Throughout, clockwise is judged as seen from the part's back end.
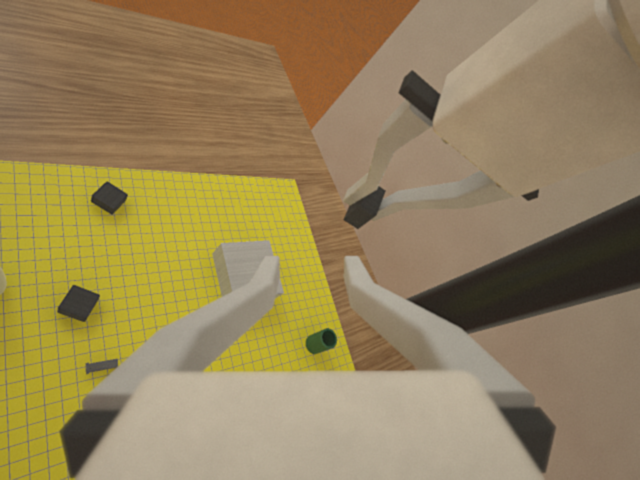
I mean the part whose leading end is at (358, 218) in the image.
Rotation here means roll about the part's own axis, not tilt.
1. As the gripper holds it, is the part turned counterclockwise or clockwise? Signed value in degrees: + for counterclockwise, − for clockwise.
-6

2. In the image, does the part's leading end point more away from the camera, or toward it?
toward
